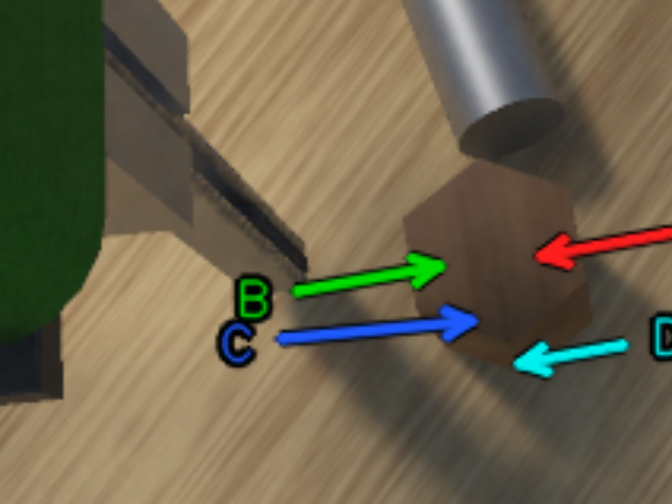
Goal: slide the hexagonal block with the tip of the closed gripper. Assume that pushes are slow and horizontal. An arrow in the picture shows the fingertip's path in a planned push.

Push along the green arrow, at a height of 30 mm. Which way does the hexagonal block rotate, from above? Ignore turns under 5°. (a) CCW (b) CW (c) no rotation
c
